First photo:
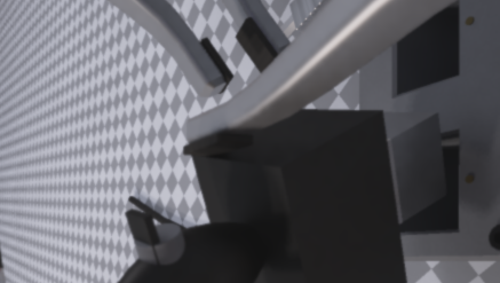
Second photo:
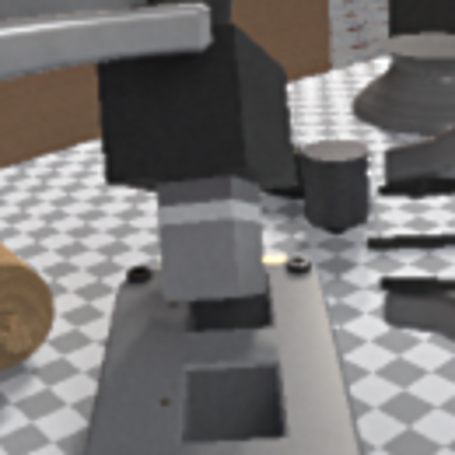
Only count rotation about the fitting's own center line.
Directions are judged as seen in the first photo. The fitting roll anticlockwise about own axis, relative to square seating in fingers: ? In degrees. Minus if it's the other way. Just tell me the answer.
-16
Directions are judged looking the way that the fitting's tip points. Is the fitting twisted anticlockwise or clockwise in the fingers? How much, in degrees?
Clockwise, 16 degrees
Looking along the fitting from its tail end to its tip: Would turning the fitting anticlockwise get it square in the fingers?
Yes
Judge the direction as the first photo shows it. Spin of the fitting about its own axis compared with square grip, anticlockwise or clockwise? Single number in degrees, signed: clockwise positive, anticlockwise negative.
16
